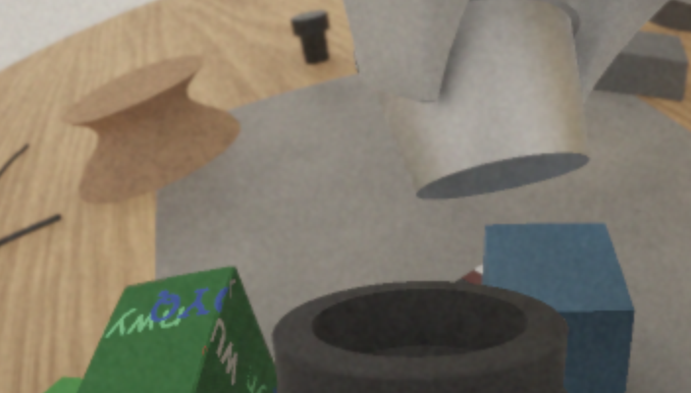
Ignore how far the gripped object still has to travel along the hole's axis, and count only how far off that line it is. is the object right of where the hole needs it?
yes

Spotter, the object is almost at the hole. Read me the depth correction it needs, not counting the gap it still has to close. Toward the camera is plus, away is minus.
+15.9 mm

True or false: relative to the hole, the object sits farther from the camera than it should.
True

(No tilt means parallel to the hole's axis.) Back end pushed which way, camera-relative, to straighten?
Toward the camera.

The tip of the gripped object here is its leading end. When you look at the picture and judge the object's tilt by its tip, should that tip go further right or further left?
The tip should go further left.

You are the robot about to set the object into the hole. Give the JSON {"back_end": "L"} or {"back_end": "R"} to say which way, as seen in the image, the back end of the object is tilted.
{"back_end": "L"}
